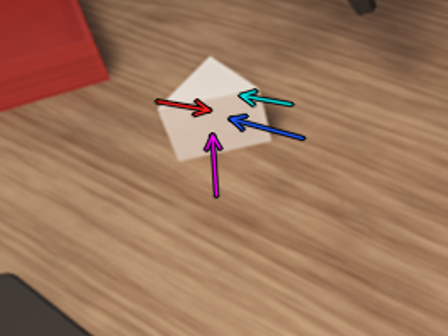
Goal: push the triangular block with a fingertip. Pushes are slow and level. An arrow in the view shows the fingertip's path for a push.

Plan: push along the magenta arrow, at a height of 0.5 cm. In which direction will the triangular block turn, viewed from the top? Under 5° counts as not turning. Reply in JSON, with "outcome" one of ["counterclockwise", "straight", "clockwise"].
{"outcome": "clockwise"}
